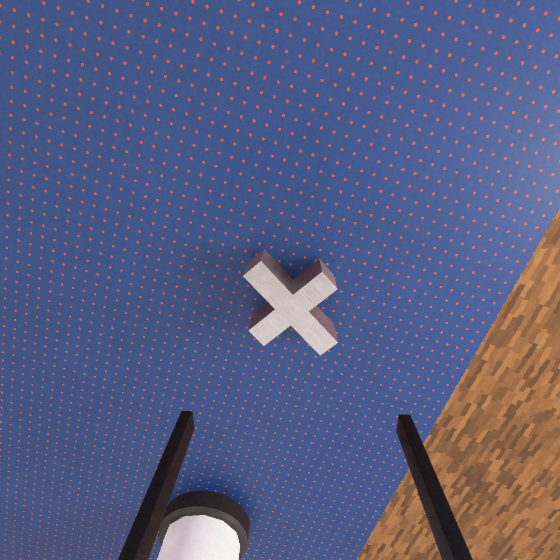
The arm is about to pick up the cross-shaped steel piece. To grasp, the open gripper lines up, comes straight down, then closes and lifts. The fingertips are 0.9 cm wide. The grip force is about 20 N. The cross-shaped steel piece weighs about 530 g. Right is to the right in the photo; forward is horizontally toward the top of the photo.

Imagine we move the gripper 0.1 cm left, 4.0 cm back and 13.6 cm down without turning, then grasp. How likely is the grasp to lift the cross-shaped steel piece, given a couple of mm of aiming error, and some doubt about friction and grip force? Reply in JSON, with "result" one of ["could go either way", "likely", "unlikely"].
{"result": "could go either way"}

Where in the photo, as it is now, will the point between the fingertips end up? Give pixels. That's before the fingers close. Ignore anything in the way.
[292, 338]
